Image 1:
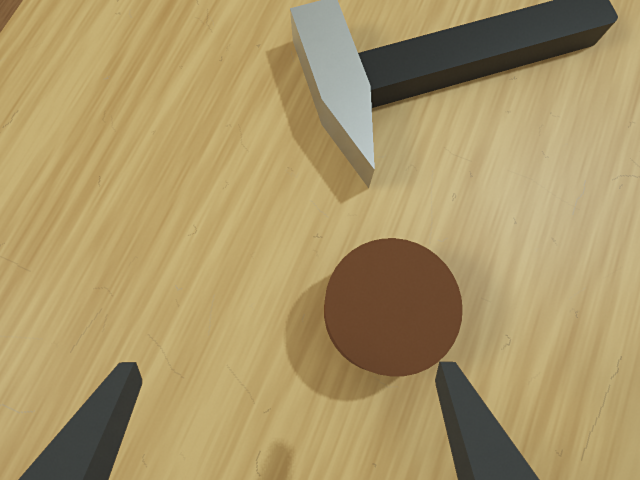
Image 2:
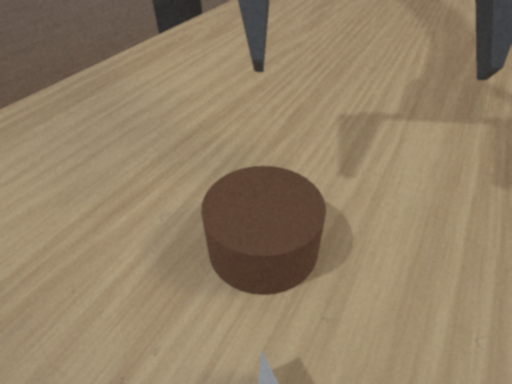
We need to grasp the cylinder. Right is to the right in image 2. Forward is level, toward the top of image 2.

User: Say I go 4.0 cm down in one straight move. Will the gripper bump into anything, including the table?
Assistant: No
